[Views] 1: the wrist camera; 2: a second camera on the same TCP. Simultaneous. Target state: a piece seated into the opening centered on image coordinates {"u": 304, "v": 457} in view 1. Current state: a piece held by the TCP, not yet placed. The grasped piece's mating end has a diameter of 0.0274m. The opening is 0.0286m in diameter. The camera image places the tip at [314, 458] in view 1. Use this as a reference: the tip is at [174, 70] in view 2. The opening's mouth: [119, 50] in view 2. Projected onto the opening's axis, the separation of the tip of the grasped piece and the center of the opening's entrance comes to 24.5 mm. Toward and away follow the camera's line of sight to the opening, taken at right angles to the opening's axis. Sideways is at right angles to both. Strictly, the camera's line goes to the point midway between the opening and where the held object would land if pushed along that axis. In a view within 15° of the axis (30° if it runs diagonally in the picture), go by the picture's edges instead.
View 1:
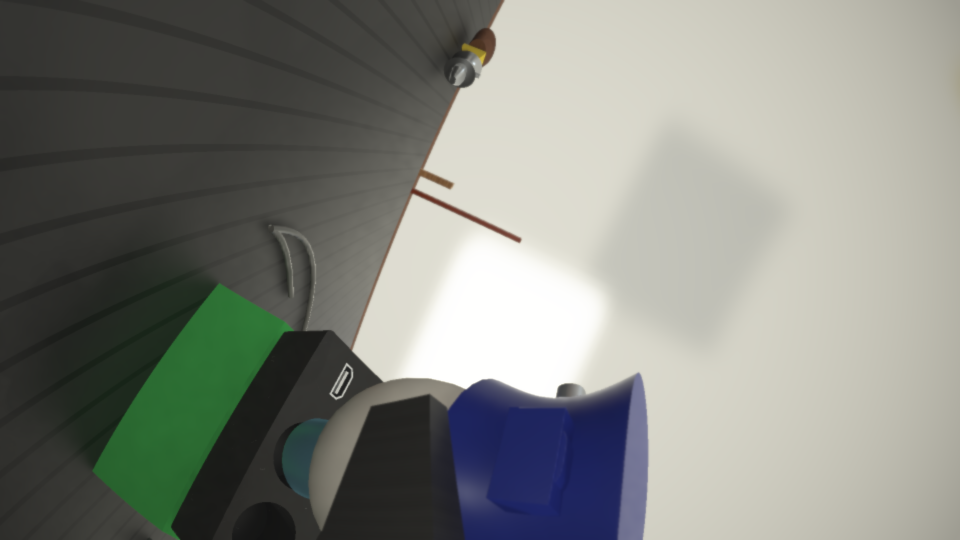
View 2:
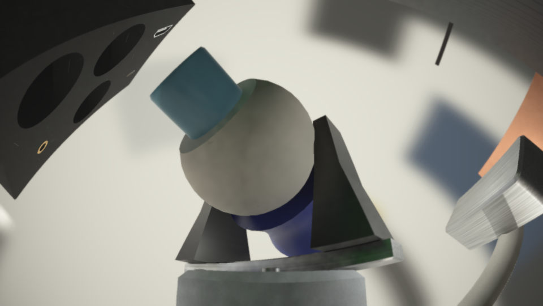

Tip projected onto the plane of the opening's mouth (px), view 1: [276, 444]

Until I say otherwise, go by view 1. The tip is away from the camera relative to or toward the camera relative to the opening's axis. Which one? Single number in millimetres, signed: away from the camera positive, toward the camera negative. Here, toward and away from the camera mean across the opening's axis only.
-14.0

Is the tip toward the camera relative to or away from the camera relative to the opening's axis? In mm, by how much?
14.0 mm toward

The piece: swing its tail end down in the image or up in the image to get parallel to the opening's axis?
Down

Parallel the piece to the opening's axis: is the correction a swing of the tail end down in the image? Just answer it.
Yes
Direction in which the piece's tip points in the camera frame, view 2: [-0.58, -0.63, -0.51]
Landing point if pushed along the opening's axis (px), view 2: [133, 26]
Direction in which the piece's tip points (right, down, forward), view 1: [-0.89, 0.13, 0.45]
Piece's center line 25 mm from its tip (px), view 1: [368, 473]
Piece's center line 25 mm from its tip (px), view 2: [218, 116]

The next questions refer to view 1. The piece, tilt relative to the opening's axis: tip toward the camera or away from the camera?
Toward

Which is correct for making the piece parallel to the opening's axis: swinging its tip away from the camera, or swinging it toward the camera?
Away
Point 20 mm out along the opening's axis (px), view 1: [335, 468]
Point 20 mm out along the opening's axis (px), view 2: [150, 82]
